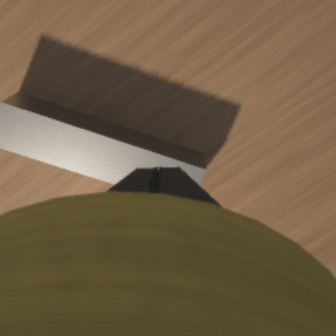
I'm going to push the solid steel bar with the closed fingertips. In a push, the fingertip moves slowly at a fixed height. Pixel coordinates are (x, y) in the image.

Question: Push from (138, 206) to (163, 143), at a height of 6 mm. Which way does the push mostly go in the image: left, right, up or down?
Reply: up

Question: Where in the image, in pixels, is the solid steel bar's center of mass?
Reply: (103, 149)

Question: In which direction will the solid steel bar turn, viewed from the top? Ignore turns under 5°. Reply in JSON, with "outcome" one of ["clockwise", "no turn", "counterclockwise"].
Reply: {"outcome": "counterclockwise"}
